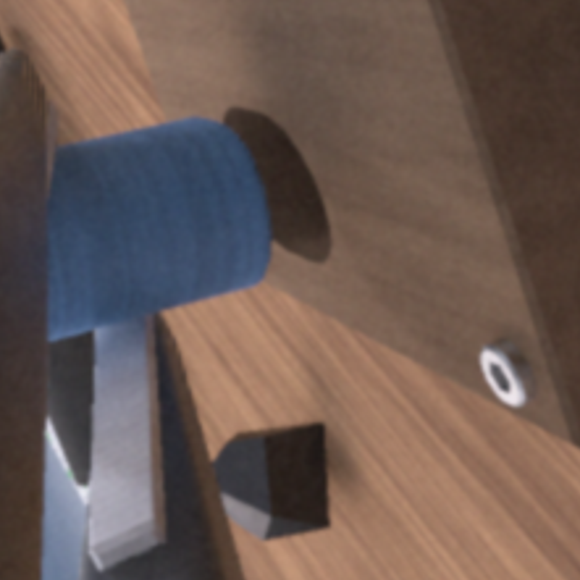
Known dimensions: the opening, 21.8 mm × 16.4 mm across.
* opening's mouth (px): [274, 183]
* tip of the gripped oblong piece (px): [226, 197]
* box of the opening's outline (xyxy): [223, 106, 330, 263]
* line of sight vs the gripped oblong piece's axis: 69°
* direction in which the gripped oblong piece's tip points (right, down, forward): [0.93, -0.16, 0.34]
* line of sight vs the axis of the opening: 70°
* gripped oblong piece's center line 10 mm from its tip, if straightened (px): [133, 241]
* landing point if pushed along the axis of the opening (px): [294, 166]
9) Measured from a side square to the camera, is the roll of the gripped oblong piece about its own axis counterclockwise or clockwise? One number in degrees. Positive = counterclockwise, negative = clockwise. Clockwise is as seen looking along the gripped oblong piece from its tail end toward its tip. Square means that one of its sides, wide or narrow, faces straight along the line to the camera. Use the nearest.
-13
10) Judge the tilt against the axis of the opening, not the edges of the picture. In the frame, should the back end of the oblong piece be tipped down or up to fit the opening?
down
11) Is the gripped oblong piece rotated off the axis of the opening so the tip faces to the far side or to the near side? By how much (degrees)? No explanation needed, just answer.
4° to the far side
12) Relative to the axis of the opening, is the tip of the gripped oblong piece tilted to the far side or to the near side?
far side
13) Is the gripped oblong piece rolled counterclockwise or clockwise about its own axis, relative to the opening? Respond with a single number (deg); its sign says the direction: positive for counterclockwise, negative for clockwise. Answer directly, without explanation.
1
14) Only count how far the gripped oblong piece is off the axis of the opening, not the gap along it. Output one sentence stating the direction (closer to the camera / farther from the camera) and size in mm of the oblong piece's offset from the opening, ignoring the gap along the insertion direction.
The oblong piece is 7 mm closer to the camera.
